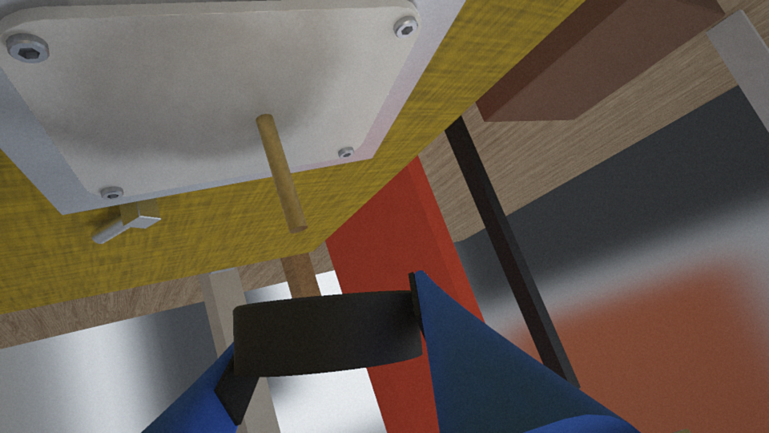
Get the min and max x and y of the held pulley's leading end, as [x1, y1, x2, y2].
[233, 290, 416, 308]

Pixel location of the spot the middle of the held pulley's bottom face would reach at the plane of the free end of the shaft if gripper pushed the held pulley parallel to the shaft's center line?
x=310, y=244

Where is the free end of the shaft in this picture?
x=298, y=229

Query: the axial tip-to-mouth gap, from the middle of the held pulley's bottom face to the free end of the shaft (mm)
16.5 mm

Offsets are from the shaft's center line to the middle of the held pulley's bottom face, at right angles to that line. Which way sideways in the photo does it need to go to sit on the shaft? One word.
left

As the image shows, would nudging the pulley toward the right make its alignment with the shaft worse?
Yes

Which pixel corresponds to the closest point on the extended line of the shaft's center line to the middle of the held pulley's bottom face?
x=318, y=292

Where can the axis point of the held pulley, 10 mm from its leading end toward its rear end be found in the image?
x=329, y=336

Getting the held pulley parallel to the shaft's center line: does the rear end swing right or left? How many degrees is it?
Right, 14°

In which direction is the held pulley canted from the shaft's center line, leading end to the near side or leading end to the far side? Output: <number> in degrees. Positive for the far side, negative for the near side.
-5

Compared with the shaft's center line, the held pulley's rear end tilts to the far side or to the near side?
Far side

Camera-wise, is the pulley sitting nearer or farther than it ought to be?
farther

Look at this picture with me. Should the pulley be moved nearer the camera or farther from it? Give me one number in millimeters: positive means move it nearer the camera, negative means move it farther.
+18.2 mm

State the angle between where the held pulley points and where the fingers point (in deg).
61°

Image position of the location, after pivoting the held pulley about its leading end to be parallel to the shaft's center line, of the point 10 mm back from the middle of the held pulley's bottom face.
x=338, y=334
